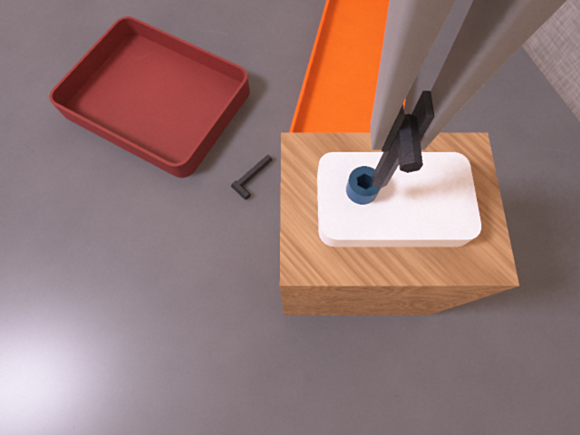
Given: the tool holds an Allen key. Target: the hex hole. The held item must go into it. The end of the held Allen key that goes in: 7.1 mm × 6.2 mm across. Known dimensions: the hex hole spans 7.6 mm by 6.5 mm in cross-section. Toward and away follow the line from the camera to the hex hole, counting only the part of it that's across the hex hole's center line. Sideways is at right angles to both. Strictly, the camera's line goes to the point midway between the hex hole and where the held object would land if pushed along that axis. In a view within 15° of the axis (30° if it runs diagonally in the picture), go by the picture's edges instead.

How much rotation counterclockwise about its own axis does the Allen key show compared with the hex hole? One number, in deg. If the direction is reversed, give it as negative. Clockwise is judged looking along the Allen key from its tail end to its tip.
0.0
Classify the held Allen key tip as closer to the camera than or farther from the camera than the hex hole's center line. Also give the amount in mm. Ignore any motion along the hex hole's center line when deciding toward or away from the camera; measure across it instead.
closer, 2.4 mm
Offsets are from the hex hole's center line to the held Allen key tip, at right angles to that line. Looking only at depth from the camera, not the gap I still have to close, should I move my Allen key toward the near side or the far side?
Toward the far side.
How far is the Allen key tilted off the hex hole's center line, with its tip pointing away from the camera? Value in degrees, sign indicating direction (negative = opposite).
0.0
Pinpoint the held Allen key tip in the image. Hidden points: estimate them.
[378, 181]
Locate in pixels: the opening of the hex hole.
[365, 180]
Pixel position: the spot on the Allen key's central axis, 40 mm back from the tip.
[408, 127]
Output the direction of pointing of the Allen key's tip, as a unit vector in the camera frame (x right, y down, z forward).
[-0.01, 0.34, 0.94]
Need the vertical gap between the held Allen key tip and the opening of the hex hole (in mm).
8.4 mm
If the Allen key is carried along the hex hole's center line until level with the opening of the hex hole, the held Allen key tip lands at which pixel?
[374, 190]
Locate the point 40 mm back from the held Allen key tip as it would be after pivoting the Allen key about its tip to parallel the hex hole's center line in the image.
[406, 126]
